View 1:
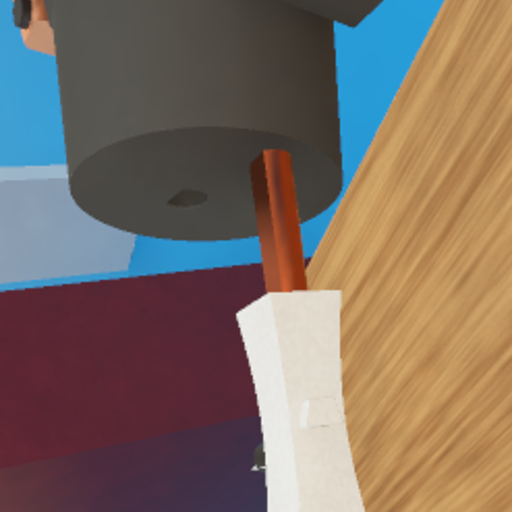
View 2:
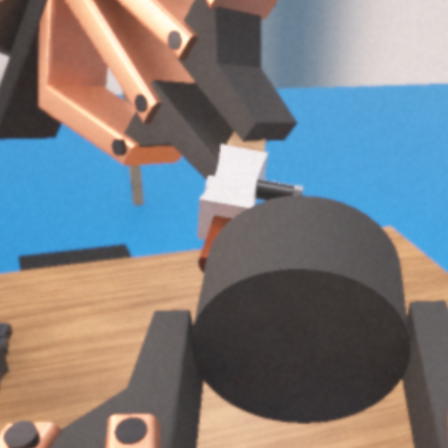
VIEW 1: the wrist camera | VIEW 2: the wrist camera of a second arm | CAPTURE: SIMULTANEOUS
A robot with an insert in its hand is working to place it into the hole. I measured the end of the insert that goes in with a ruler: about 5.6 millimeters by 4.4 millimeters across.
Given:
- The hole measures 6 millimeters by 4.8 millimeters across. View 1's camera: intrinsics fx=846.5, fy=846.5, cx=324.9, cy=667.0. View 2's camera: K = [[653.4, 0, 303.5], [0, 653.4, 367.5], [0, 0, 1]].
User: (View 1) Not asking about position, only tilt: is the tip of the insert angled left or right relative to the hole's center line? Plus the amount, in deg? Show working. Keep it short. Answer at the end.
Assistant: Tip at (268, 158)
30 mm back along its center line: (301, 415)
If it were straight, that would be at (286, 414)
The difference has a component of 16.1 px right
At about 7.86 px/mm, that's 16.1 / 7.86 = 2.0 mm
Its rear end leans asin(2.0 / 30) = 4° that way, so its tip points left
So: left, 4°
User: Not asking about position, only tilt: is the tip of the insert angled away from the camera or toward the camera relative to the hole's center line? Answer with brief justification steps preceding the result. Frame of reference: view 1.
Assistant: Tip at (268, 158)
30 mm back along its center line: (301, 415)
If it were straight, that would be at (286, 414)
The difference has a component of 3.1 px away from the camera
At about 1.28 px/mm, that's 3.1 / 1.28 = 2.4 mm
Its rear end leans asin(2.4 / 30) = 5° that way, so its tip points toward the camera
So: toward
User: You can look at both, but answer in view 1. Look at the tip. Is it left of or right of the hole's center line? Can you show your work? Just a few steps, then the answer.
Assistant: Tip at (268, 158), hole at (186, 199)
Gap along the axis ≈ 2.5 mm
Pushed straight in, it lands at (266, 135)
Its miss has a component of 84.6 px right
Scale that way ≈ 7.73 px/mm
Offset = 84.6 / 7.73 = 10.9 mm
So: right
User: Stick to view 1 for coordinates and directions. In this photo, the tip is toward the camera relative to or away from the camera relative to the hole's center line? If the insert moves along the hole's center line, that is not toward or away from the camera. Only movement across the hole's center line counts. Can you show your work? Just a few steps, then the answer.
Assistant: View 1: tip at (268, 158), hole at (186, 199)
View 2: tip at (212, 265), hole at (320, 273)
Let g be the gap along the axis, d the offset away from view 1's camera, and s the offset to the right in view 1
s ≈ 10.9 mm
In view 1 it looks -4.2 mm out along the axis: 0.93 g + 0.36 d - 0.02 s = -4.2
In view 2 it looks -20.9 mm across the axis (right is positive): 0.86 d - 0.51 s = -20.9
Solving: g = 2.6 mm, d = -17.8 mm
So: toward
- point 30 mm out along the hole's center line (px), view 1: (205, 420)
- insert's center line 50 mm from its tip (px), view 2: (245, 157)
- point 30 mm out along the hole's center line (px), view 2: (321, 187)
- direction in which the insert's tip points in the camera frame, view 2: [-0.06, 0.66, -0.75]
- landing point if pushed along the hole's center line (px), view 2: (210, 273)
